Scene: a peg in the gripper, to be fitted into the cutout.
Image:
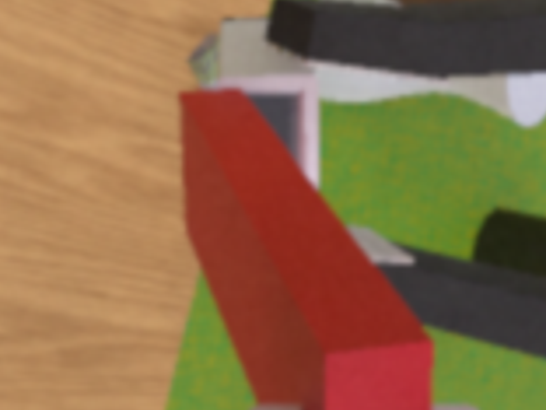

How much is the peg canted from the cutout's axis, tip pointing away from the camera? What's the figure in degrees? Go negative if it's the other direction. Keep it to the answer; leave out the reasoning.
+1
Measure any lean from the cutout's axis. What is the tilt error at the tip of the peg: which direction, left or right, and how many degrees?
Left, 10°
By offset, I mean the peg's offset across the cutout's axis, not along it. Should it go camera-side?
No.
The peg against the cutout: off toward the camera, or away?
toward the camera
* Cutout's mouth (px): [268, 164]
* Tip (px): [212, 159]
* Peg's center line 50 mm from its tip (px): [267, 260]
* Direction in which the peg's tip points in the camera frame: [-0.27, -0.22, 0.94]
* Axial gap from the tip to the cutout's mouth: 2 mm
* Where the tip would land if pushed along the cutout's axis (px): [212, 156]
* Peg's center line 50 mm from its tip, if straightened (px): [206, 268]
